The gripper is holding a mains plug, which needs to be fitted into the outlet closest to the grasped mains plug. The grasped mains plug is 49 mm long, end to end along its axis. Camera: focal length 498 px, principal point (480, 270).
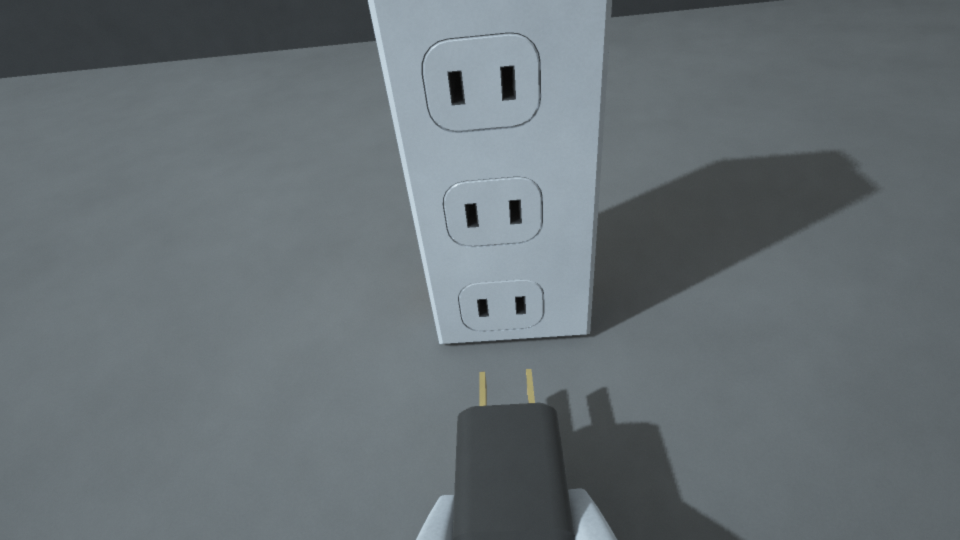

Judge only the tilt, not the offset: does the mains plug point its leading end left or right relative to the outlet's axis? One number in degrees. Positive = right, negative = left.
0
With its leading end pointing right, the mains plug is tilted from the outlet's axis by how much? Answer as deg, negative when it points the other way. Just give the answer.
0
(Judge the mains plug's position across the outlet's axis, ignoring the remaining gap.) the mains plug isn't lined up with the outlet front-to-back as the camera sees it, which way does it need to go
back, away from the camera
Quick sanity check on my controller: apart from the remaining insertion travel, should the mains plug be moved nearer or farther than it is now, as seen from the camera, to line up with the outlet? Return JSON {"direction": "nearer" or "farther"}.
{"direction": "farther"}
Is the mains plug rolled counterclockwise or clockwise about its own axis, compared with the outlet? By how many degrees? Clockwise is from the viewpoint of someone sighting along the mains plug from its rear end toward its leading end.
0°
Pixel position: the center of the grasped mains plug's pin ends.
(506, 376)
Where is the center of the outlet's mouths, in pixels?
(501, 306)
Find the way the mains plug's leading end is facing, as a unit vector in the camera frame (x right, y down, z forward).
[0.00, -0.63, 0.78]
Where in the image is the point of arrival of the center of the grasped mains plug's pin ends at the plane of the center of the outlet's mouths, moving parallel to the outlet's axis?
(501, 296)
